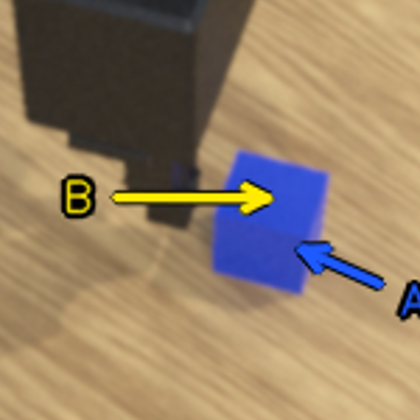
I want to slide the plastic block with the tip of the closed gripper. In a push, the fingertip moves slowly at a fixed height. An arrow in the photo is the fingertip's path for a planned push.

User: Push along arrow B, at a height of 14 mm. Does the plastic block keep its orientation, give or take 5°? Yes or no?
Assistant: No
